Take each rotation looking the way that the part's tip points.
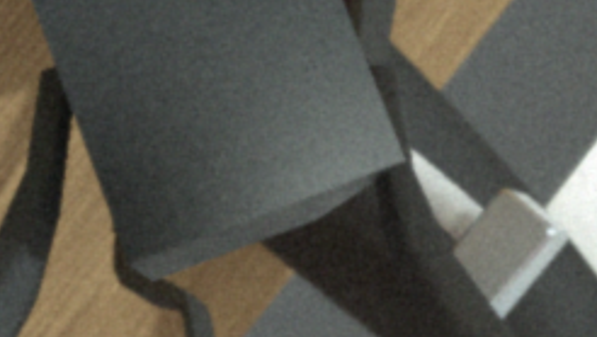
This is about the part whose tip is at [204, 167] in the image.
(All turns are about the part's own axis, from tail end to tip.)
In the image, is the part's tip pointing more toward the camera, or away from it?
away

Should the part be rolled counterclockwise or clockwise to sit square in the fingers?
clockwise

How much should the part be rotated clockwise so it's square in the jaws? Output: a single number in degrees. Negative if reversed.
21
